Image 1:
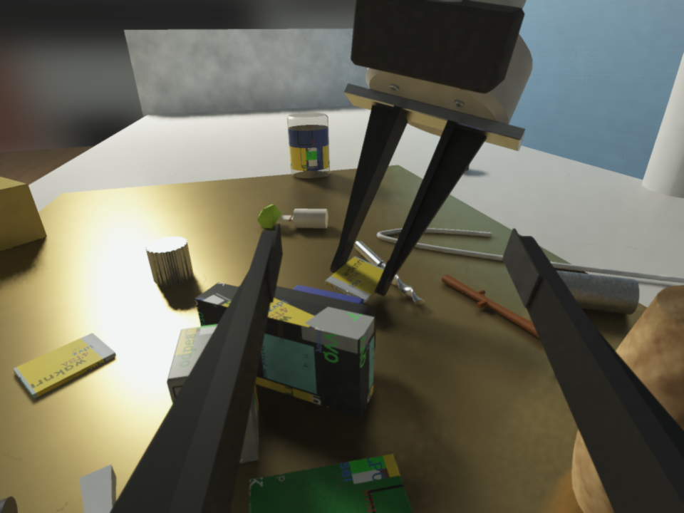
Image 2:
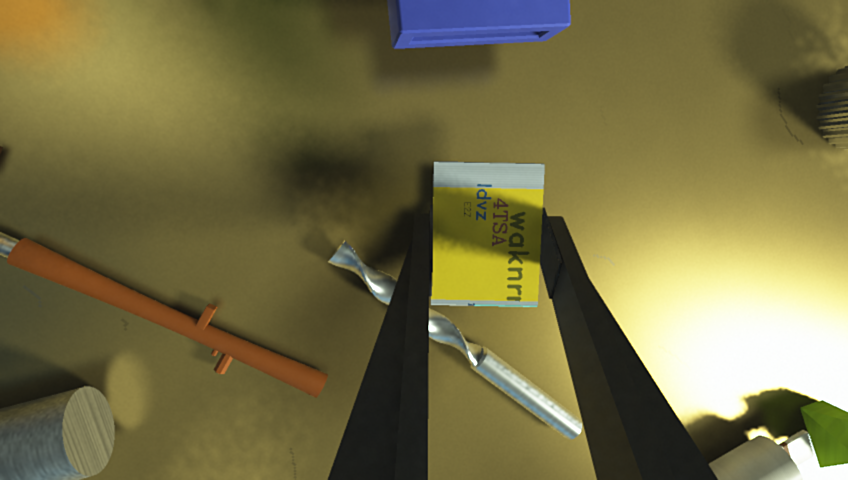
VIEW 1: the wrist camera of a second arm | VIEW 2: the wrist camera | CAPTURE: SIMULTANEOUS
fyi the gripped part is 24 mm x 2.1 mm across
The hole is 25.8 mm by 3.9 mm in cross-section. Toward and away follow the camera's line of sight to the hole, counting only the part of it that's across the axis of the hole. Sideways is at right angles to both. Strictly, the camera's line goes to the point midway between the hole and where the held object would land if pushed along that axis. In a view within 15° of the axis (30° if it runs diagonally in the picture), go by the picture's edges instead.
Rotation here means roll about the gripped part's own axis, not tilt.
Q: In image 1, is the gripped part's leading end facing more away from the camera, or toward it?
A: Toward

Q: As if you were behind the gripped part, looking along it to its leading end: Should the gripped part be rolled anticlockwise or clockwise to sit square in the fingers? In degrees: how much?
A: 0.0°
